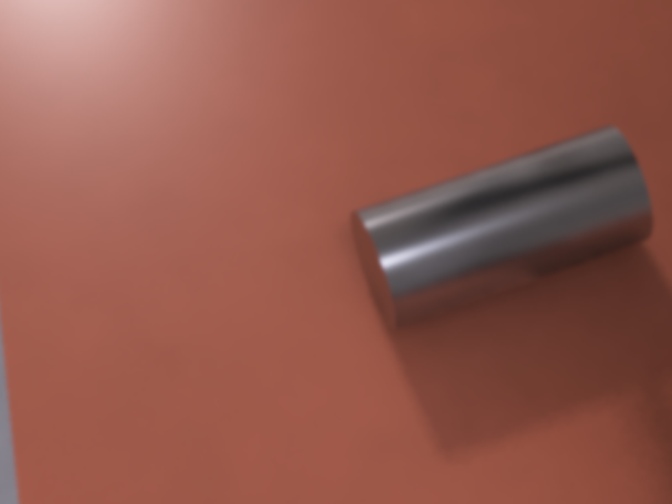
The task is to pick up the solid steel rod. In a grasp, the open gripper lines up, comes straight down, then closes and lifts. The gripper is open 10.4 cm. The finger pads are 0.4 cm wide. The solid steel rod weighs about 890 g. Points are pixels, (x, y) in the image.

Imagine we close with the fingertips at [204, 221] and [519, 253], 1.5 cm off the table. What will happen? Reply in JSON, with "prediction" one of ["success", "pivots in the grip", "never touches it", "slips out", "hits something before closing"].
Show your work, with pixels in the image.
Way in: a finger hits the solid steel rod at [521, 207].
Answer: {"prediction": "hits something before closing"}
